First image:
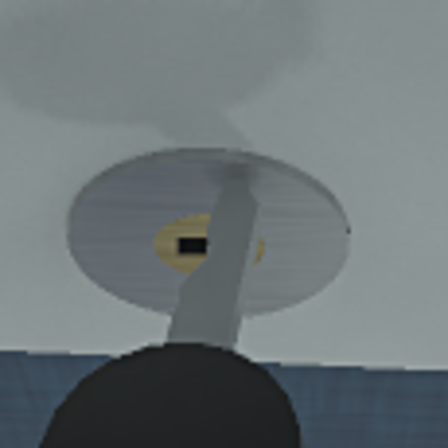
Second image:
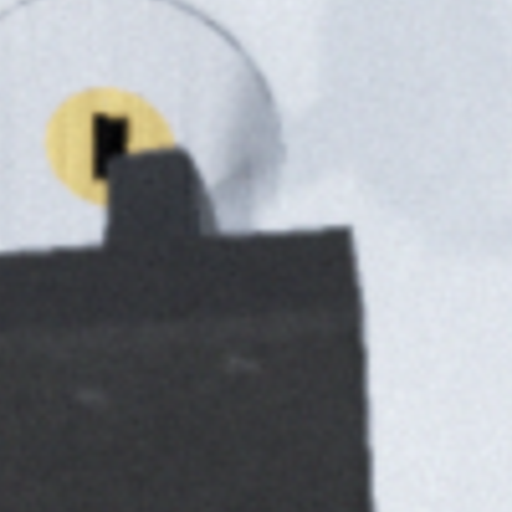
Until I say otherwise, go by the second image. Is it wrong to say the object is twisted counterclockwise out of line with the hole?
No

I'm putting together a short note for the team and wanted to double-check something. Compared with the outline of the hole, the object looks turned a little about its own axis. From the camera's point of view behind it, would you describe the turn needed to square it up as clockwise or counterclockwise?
Clockwise

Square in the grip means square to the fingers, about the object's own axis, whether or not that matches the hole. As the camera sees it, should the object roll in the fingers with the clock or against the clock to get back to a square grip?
with the clock

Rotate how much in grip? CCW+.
-9°

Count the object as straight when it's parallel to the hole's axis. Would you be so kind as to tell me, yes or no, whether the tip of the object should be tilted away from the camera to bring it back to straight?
No

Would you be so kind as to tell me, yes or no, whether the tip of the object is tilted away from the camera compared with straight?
Yes

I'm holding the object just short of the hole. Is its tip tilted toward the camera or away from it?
Away from the camera.

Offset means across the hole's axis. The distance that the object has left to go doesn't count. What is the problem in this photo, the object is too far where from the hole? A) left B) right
B

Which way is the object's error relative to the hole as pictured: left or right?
Right
